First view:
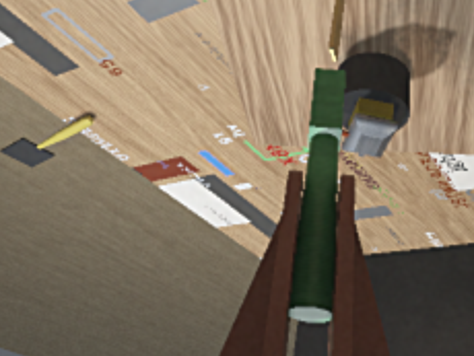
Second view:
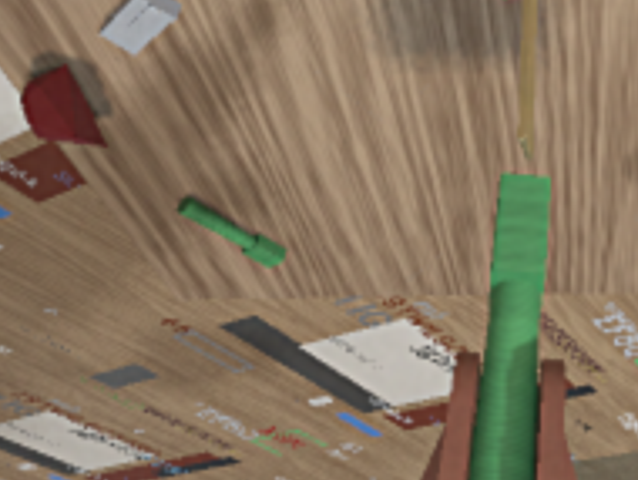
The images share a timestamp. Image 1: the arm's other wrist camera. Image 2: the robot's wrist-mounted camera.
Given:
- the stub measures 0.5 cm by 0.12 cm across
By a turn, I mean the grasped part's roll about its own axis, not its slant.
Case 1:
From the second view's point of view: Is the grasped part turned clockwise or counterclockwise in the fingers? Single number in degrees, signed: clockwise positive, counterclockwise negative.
0

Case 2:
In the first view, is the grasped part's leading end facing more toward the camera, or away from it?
away
